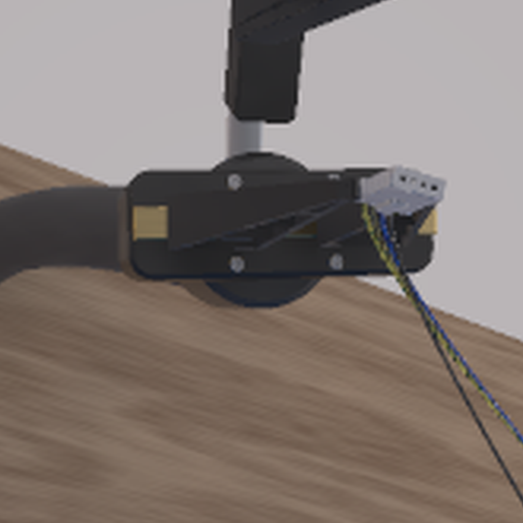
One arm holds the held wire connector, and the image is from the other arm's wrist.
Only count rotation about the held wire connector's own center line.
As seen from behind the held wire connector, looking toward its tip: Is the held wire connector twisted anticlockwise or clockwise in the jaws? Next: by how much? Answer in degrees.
16° anticlockwise
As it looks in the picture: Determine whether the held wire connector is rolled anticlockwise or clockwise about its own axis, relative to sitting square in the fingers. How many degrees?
16° clockwise
